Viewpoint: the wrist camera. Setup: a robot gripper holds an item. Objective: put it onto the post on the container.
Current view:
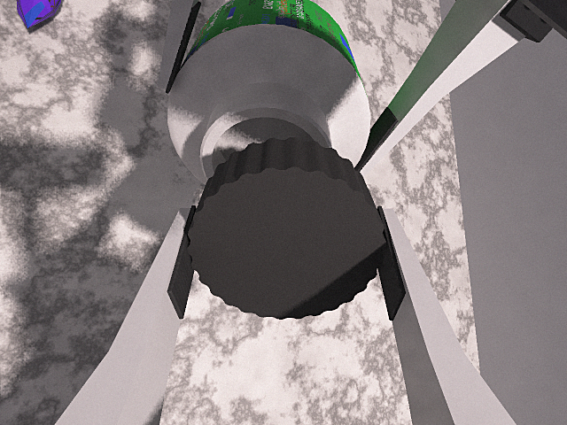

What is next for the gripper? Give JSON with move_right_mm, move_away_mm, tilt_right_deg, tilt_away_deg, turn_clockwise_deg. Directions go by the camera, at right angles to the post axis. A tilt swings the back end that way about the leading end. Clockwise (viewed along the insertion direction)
{"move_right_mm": -7.5, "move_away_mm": -2.7, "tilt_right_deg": 0, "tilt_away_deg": 11, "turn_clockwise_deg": 0}

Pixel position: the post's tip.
[267, 166]

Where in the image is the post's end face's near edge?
[267, 107]

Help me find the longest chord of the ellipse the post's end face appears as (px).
129

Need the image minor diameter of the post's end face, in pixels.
104

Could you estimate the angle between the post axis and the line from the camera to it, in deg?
37

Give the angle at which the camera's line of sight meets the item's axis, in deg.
35

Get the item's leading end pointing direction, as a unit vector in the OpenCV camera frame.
[0.00, -0.56, 0.83]

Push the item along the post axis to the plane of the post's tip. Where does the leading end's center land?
[286, 173]

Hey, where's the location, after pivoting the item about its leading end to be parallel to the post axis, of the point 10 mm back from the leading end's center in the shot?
[286, 240]

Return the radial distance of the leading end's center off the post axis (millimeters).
7.9
